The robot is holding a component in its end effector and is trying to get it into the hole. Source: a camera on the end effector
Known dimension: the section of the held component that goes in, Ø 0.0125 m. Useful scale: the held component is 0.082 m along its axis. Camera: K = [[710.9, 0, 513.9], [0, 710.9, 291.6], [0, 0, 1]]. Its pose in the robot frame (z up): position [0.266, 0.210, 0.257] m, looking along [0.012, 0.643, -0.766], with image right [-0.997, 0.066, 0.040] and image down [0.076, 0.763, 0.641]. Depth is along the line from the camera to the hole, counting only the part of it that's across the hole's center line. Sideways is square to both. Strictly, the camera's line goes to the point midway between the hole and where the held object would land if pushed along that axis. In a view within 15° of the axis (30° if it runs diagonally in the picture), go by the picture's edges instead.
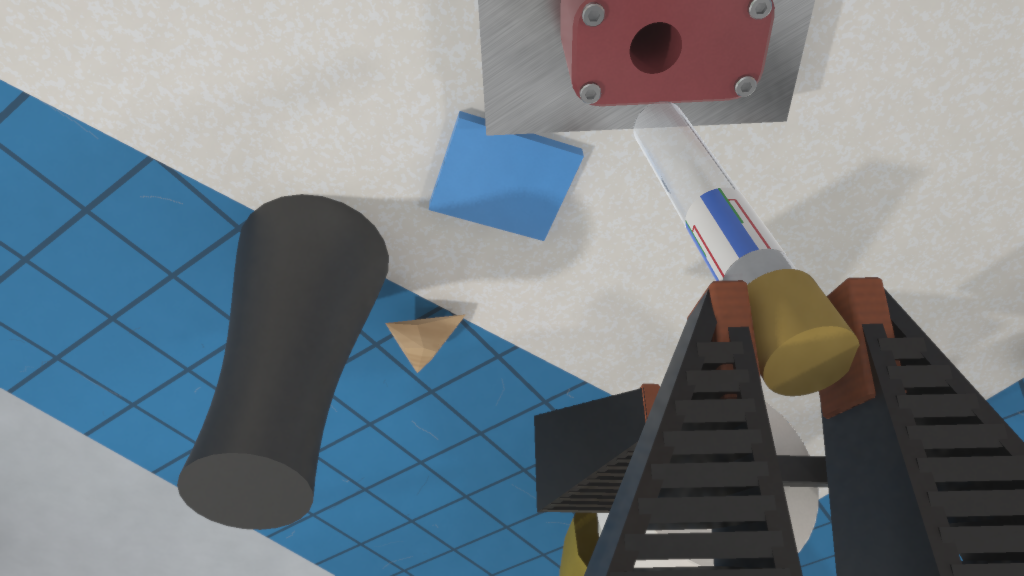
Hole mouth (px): (655, 48)
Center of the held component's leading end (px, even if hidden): (657, 123)
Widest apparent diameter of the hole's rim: 56 px
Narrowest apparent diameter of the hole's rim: 48 px
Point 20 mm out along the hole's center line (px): (670, 77)
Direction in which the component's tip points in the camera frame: [-0.13, -0.63, 0.77]
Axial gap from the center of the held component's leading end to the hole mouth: 44.4 mm
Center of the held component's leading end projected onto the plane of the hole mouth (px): (627, 53)
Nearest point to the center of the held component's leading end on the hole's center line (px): (691, 118)
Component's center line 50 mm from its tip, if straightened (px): (709, 246)
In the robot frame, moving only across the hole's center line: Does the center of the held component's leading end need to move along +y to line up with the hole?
No
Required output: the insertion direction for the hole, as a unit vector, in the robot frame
[0.00, 0.00, -1.00]
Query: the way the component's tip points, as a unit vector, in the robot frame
[0.09, 0.01, -1.00]
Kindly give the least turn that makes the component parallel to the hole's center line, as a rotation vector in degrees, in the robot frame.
[0, 5, 0]
